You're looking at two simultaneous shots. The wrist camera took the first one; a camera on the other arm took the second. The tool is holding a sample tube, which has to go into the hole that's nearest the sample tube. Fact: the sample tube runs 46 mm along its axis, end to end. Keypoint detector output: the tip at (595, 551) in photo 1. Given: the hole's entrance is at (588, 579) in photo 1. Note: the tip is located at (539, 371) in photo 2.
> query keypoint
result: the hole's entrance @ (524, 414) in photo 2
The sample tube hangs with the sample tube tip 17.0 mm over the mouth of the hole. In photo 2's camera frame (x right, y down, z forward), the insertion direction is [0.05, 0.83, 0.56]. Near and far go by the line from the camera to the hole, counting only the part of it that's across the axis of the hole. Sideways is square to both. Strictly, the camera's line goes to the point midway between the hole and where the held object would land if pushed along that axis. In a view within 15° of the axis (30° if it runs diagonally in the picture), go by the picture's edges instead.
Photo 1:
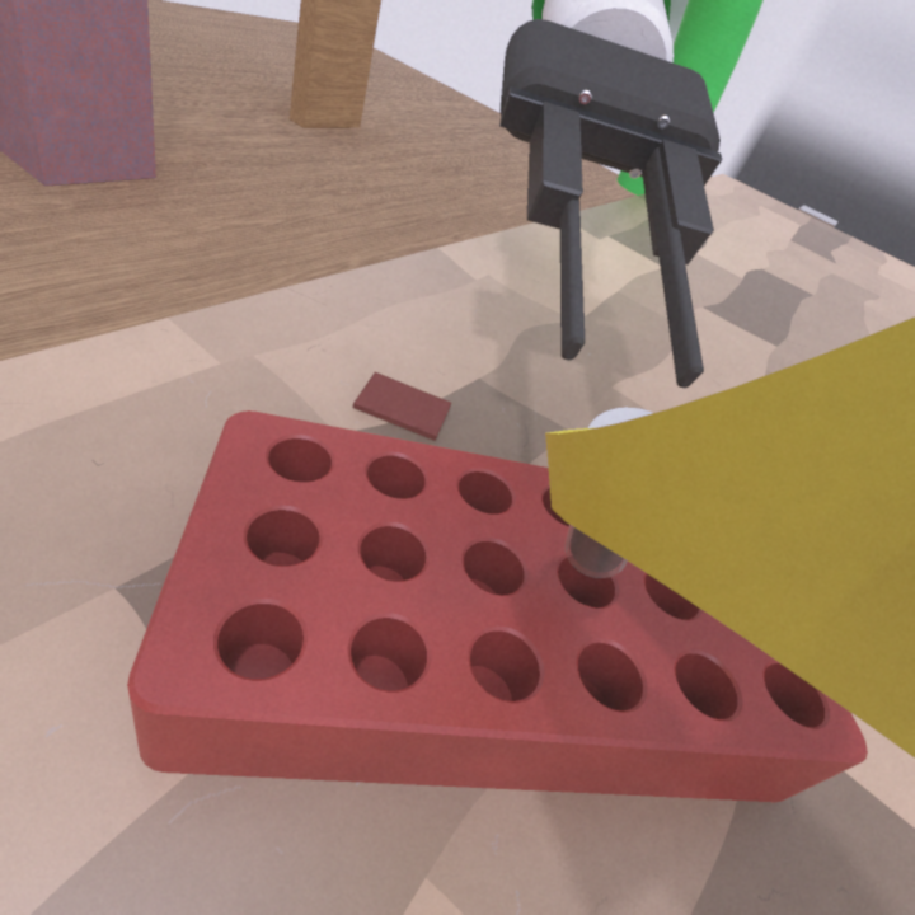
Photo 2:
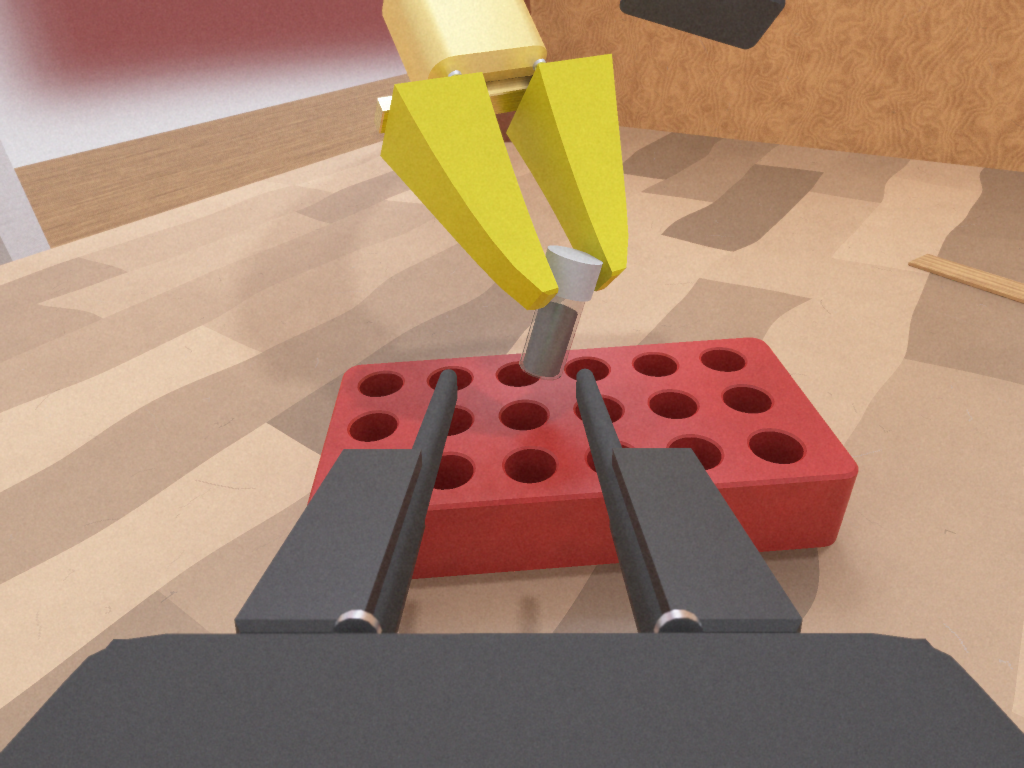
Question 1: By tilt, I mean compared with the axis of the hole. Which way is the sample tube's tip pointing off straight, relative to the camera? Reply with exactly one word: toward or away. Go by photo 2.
toward
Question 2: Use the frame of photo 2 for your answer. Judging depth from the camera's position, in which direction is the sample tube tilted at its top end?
Away from the camera's position
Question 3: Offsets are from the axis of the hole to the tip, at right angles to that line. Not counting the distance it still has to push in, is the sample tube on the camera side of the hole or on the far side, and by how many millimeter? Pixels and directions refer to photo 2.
On the far side, 4.2 mm.
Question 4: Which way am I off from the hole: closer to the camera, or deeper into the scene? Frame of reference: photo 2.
Deeper into the scene.
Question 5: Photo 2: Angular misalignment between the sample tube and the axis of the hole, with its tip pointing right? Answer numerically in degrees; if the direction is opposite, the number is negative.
-17
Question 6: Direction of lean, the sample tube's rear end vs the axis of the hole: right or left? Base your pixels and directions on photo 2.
Right
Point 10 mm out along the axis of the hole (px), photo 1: (603, 559)
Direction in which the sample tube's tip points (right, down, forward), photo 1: [0.01, 0.61, 0.79]
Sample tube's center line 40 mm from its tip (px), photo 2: (570, 270)
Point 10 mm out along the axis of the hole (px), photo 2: (523, 393)
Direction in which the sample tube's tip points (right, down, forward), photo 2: [-0.25, 0.88, 0.39]
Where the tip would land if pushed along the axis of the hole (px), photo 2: (540, 407)
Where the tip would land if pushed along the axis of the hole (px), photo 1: (569, 586)
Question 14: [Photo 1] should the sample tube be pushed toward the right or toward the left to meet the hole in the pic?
toward the right
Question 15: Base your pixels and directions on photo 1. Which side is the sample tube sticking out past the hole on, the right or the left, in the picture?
left
